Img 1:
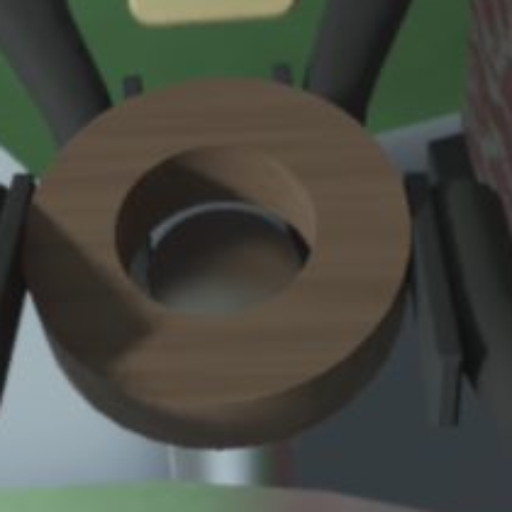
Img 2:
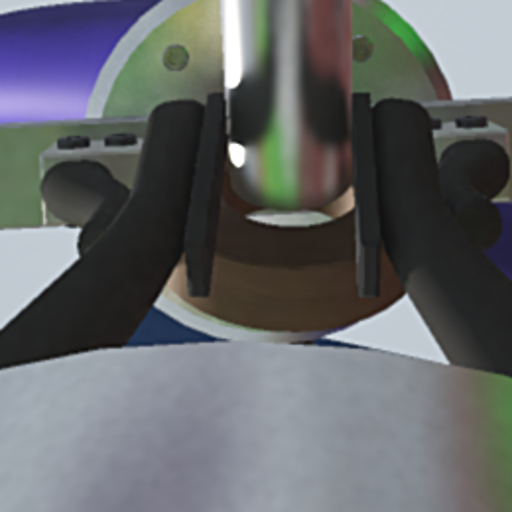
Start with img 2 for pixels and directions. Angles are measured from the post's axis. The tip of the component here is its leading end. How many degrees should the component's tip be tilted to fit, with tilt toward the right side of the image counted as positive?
-3.0°
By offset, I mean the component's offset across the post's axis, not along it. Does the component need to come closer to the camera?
Yes.
